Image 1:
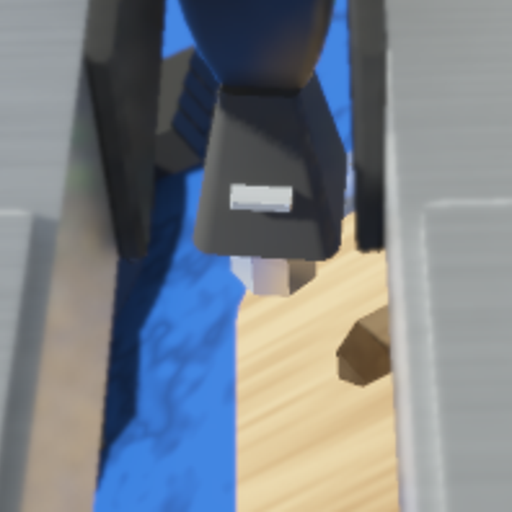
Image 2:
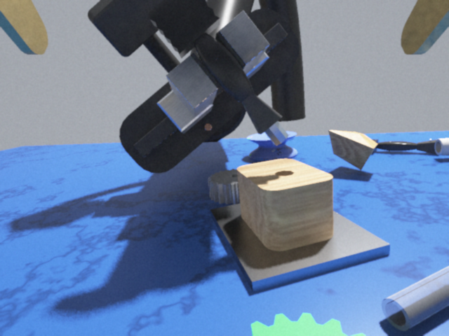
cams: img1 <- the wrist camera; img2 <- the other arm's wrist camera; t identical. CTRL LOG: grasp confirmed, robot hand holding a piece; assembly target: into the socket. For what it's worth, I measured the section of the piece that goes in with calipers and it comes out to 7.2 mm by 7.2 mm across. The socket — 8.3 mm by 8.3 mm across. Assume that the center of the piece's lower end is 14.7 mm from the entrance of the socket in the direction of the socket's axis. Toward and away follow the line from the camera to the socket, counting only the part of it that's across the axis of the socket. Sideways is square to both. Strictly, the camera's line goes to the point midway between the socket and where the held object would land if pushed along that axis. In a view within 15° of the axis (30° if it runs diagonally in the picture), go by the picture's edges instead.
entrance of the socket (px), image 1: x=375, y=344
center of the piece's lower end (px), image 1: x=276, y=262
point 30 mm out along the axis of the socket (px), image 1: x=177, y=125
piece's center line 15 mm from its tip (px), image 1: x=269, y=148
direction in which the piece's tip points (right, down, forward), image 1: [0.02, 0.75, 0.66]
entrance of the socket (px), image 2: x=284, y=173
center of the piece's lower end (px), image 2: x=282, y=140
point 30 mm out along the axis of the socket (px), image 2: x=280, y=106
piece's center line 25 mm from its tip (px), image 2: x=246, y=96
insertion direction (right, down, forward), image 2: [0.11, 0.96, 0.26]
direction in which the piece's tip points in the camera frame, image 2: [0.64, 0.76, 0.12]
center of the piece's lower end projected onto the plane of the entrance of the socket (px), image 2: x=283, y=171
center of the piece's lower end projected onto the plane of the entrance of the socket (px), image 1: x=370, y=364

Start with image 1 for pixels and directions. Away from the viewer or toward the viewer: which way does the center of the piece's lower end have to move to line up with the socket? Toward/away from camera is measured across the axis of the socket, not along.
away

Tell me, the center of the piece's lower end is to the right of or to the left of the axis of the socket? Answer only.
left

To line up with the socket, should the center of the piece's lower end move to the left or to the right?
right

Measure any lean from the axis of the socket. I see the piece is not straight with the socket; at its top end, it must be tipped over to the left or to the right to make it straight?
It must be tipped to the left.

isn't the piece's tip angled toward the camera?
no

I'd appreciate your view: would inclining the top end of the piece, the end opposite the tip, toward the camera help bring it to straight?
No

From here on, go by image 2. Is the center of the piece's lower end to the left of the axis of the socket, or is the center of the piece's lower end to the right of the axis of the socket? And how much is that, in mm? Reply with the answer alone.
left, 0.2 mm
